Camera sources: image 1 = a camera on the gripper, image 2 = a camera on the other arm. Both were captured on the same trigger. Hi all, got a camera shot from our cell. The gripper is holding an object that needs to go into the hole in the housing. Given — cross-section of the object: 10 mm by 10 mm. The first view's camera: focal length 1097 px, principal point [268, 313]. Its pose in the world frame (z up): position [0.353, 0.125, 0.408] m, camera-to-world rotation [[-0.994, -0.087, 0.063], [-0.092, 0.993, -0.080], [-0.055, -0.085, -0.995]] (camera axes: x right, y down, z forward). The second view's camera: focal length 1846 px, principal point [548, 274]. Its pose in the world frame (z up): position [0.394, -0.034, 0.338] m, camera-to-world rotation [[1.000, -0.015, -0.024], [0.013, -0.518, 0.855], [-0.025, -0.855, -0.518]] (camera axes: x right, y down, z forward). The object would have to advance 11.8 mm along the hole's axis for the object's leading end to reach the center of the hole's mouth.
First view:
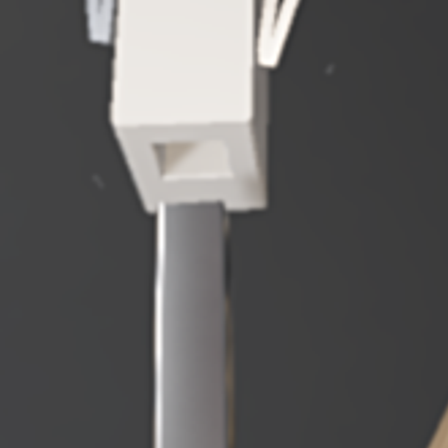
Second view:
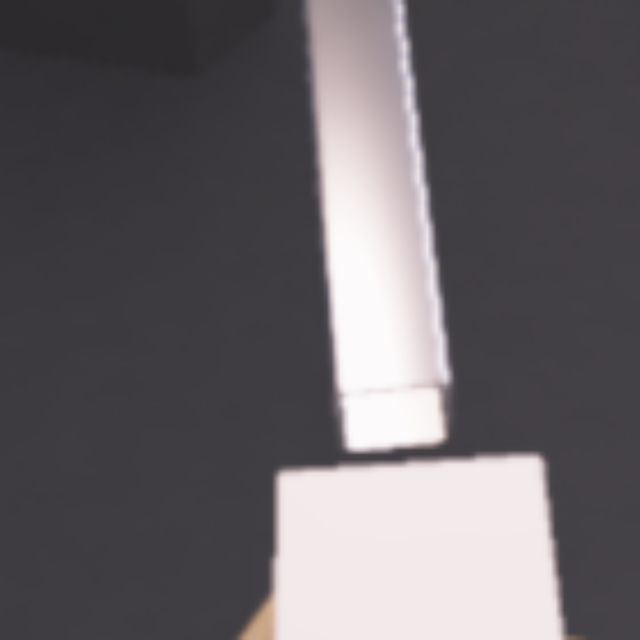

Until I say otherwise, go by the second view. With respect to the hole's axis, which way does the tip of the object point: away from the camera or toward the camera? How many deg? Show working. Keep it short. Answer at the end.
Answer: Tip at [394, 418]
50 mm back along its center line: [353, 17]
If it were straight, that would be at [375, 47]
The difference has a component of 32.2 px toward the camera
At about 7.34 px/mm, that's 32.2 / 7.34 = 4.4 mm
Its rear end leans asin(4.4 / 50) = 5° that way, so its tip points away from the camera
Final answer: away, 5 degrees

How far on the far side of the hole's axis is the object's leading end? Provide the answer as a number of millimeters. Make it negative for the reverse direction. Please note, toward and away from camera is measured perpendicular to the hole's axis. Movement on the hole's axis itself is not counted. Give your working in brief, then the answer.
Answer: The second view: tip at [394, 418], hole at [413, 544]
The first view: tip at [195, 219], hole at [192, 160]
Let g be the gap along the axis, d the offset away from the second view's camera, and s the offset to the right in the second view
s ≈ -1.0 mm
In the second view it looks 11.1 mm out along the axis: 0.83 g - 0.56 d = 11.1
In the first view it looks 9.0 mm out along the axis: 0.87 g + 0.48 d + 0.08 s = 9.0
Solving: g = 11.8 mm, d = -2.4 mm
Final answer: -2.4

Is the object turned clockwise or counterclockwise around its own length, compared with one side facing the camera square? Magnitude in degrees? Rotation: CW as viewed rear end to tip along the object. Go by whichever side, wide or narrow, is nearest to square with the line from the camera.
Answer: counterclockwise, 1 degree

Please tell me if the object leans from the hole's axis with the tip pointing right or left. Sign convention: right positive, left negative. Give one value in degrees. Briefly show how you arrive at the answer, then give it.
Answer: Tip at [394, 418]
50 mm back along its center line: [353, 17]
If it were straight, that would be at [375, 47]
The difference has a component of 20.2 px left
At about 9.54 px/mm, that's 20.2 / 9.54 = 2.1 mm
Its rear end leans asin(2.1 / 50) = 2° that way, so its tip points right
Final answer: 2

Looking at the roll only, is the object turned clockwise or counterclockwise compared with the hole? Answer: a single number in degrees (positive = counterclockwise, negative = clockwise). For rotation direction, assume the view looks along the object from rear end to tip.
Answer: 0
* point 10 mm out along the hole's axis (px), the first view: [191, 216]
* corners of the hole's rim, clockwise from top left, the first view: [152, 144], [223, 141], [230, 175], [164, 178]
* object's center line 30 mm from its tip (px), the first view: [195, 400]
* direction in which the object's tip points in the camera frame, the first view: [-0.03, -0.89, 0.45]
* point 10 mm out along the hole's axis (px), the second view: [408, 450]
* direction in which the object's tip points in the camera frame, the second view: [0.14, 0.79, -0.60]
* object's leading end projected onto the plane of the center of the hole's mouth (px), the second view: [400, 529]
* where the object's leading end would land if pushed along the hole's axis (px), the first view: [197, 152]

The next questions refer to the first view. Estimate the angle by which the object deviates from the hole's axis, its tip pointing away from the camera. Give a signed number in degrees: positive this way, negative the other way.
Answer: 5

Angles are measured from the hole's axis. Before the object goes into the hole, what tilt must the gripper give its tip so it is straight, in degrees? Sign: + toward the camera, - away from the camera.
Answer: +5°

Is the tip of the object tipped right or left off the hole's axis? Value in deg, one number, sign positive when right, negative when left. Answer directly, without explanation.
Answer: -2

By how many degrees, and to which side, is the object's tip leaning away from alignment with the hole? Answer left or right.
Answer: 2 degrees, left
